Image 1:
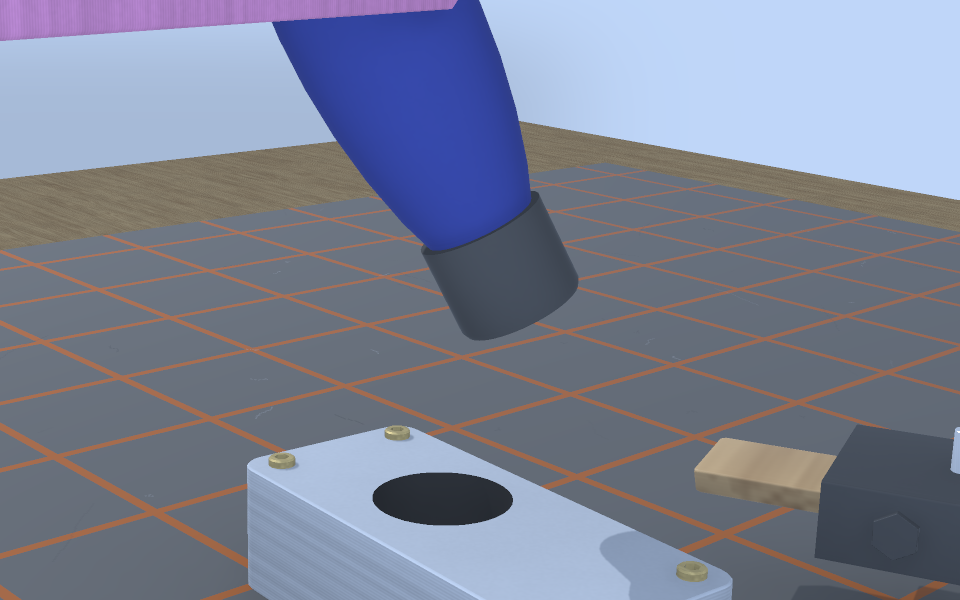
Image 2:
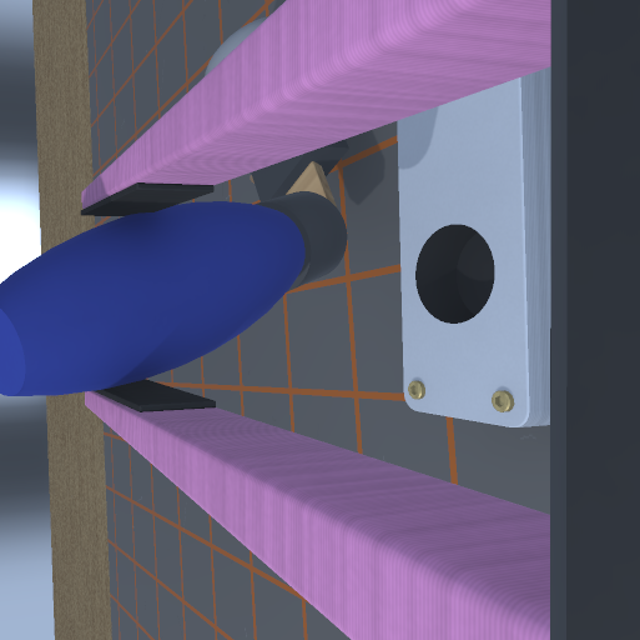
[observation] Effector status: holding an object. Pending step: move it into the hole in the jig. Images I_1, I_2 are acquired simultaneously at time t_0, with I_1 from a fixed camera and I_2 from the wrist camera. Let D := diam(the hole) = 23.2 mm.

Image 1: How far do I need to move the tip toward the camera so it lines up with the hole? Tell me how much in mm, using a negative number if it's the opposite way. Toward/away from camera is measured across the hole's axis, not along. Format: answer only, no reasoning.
-2.8
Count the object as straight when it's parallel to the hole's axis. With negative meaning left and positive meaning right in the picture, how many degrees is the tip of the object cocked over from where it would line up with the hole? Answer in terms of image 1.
27°
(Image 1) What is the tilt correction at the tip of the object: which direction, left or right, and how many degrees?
Left, 27°
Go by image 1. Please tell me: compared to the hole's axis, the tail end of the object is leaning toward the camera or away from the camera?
toward
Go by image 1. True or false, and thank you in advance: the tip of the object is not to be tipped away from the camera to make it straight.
True
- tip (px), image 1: [522, 308]
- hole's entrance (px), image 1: [442, 497]
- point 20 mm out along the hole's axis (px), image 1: [445, 381]
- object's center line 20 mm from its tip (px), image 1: [467, 196]
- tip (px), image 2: [307, 234]
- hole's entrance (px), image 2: [452, 274]
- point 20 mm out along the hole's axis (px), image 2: [379, 274]
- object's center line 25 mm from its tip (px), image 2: [242, 258]
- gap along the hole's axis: 33.4 mm
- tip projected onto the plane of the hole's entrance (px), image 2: [427, 236]
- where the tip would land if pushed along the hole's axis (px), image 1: [515, 506]
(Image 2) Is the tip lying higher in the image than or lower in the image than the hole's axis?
higher
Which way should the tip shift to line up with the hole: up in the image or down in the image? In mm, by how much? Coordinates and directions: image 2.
9.0 mm down
